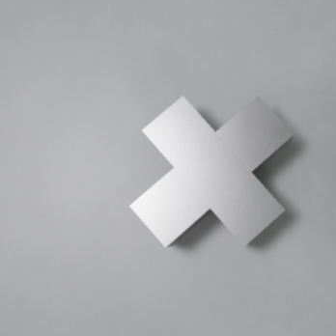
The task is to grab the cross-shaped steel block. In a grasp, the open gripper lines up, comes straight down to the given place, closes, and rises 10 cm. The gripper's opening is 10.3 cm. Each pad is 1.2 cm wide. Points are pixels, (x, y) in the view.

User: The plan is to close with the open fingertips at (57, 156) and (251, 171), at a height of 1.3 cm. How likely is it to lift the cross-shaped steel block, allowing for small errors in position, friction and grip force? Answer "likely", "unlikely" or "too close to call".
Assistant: unlikely
